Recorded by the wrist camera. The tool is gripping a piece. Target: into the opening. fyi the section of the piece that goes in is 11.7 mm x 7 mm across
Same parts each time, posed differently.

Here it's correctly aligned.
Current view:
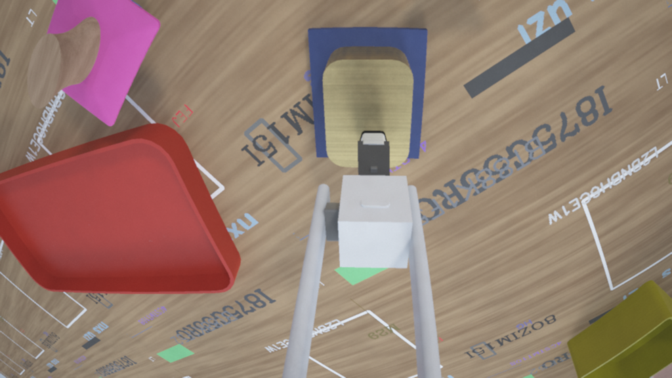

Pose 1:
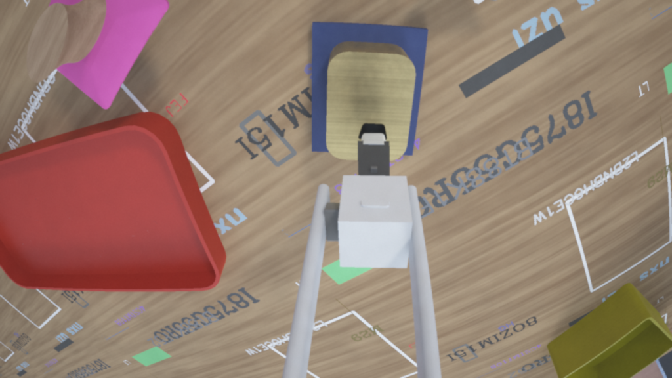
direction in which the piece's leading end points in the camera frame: [0.08, -0.58, 0.81]
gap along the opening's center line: 5.2 mm

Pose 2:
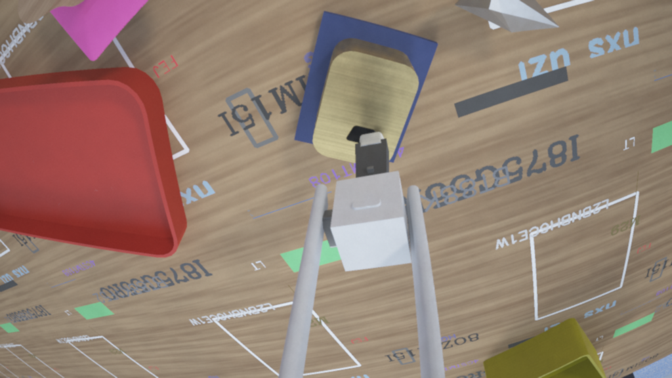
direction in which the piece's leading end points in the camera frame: [0.08, -0.58, 0.81]
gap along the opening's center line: 2.1 mm

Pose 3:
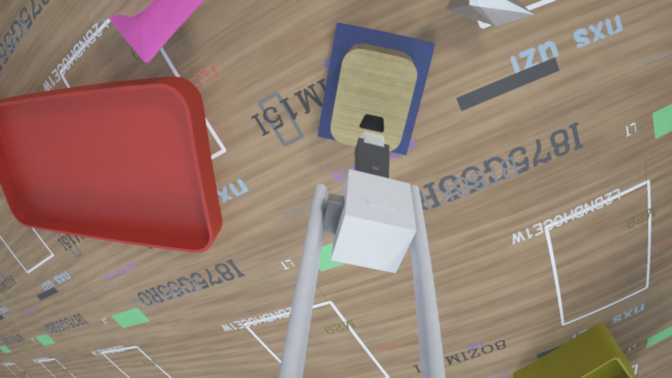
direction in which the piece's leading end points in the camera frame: [0.08, -0.58, 0.81]
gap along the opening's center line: 27.7 mm

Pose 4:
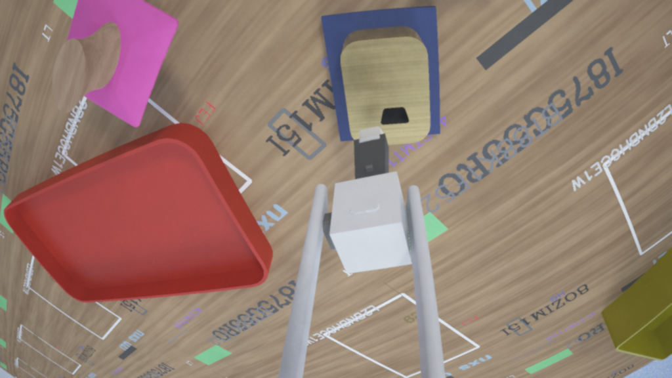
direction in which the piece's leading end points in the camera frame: [0.07, -0.63, 0.78]
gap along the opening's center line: 9.9 mm

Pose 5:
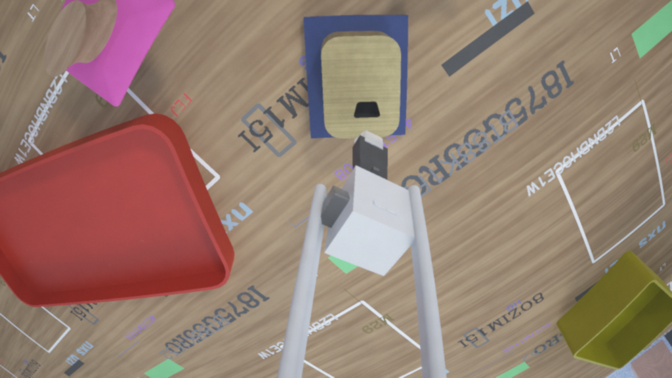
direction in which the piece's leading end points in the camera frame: [0.08, -0.58, 0.81]
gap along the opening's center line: 22.0 mm

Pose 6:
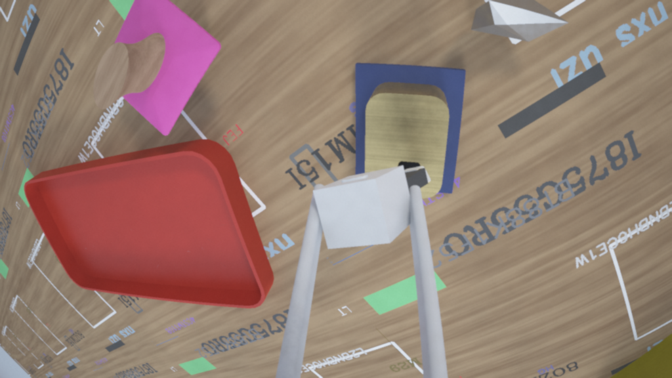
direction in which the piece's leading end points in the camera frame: [0.48, -0.21, 0.85]
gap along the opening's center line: 8.6 mm

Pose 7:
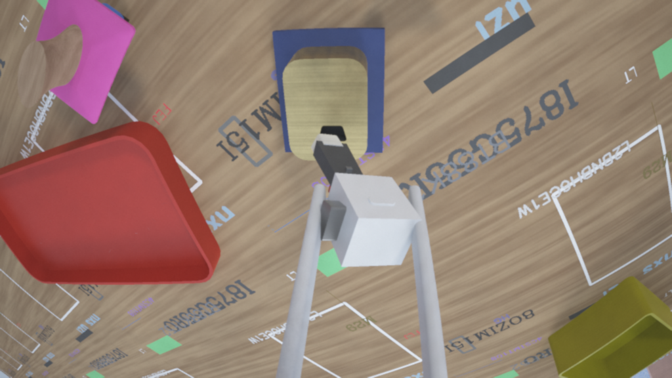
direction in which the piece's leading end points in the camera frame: [-0.27, -0.56, 0.79]
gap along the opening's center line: 12.1 mm
